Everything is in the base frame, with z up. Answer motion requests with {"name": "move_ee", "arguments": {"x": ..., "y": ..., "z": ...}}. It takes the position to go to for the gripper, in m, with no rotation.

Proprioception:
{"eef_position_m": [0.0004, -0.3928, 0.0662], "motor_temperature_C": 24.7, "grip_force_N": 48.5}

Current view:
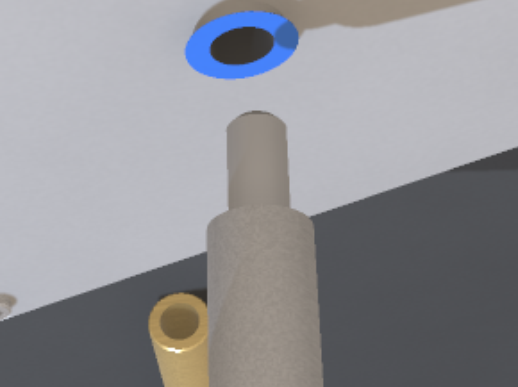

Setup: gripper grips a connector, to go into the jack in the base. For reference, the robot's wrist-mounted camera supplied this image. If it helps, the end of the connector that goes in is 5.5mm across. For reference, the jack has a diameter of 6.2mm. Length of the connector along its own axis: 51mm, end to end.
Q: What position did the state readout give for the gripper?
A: [0.0004, -0.3928, 0.0662]
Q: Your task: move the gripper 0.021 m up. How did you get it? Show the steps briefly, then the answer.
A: Now at [0.0004, -0.3928, 0.0662]
Move by [0.0000, 0.0000, 0.0210]
x: 0.0004 + 0.0000 = 0.0004
y: -0.3928 + 0.0000 = -0.3928
z: 0.0662 + 0.0210 = 0.0872
Final answer: {"name": "move_ee", "arguments": {"x": 0.0004, "y": -0.3928, "z": 0.0872}}
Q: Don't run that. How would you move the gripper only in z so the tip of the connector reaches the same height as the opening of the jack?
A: {"name": "move_ee", "arguments": {"x": 0.0004, "y": -0.3928, "z": 0.0578}}
